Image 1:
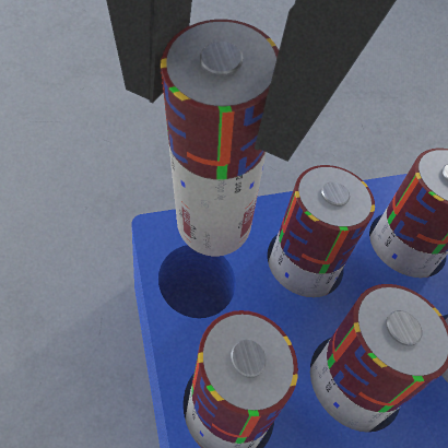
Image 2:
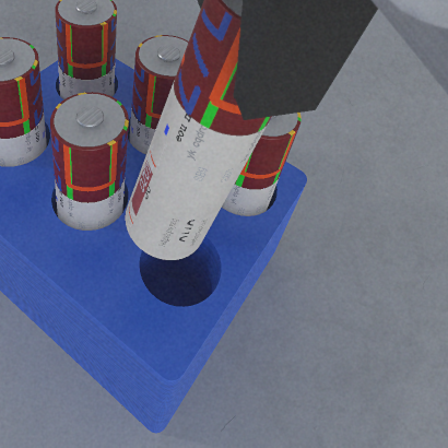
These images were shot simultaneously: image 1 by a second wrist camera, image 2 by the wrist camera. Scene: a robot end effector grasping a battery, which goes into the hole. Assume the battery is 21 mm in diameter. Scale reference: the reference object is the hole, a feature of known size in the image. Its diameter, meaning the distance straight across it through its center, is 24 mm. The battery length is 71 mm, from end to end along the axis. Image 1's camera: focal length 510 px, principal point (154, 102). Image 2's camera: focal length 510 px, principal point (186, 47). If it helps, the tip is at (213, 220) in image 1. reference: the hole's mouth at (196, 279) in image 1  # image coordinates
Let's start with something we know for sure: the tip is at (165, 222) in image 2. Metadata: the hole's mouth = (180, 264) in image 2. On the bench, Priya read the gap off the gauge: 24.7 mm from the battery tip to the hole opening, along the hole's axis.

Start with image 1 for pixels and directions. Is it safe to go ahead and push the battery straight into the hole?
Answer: Not yet. Tilt the battery's top 2.8° right and 9.7° to the far side, pivoting on its tip. Shift the battery 0.002 m left and 0.007 m to the near side. Then slide it straight in.

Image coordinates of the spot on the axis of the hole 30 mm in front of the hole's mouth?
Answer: (204, 228)

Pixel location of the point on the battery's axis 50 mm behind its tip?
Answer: (218, 124)

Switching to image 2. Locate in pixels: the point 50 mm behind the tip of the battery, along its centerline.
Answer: (230, 81)

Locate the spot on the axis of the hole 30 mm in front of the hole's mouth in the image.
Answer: (193, 206)

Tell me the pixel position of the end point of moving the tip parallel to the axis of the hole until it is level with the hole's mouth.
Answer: (157, 268)

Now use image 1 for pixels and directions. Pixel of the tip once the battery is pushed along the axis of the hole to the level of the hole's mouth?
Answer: (206, 261)

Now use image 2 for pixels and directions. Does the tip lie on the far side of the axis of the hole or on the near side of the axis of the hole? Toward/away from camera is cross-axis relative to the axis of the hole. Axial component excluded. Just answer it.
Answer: Near side
